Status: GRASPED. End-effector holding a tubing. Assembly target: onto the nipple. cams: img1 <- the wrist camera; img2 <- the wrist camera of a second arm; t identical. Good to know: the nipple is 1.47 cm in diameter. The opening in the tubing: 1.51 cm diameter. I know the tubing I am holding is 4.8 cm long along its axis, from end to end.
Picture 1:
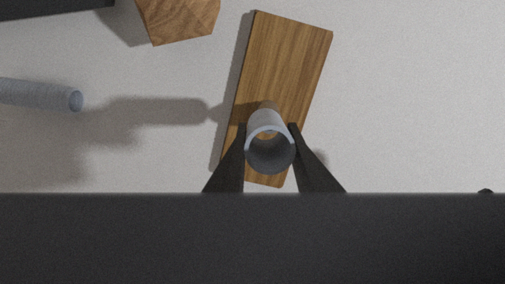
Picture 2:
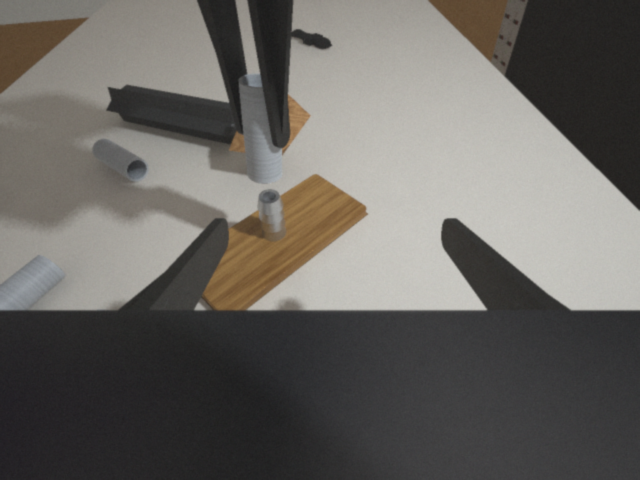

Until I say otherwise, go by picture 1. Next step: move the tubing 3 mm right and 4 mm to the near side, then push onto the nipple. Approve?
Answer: No. That move goes the wrong way. Tilt the tubing's tail end 8° to the far side, pivoting on its leading end. Shift the tubing 3 mm right and 4 mm to the far side. Then slide it straight on.
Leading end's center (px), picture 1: (265, 125)
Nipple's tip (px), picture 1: (270, 124)
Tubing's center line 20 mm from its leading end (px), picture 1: (266, 133)
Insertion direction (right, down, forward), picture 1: [-0.02, -0.36, 0.93]
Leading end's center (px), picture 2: (264, 174)
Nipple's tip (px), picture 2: (269, 196)
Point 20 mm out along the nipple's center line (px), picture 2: (264, 166)
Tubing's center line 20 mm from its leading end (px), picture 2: (263, 139)
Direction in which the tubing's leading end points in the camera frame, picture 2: [-0.05, 0.73, 0.68]
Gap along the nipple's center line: 11 mm
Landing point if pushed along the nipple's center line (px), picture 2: (267, 190)
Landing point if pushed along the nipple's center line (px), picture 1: (264, 119)
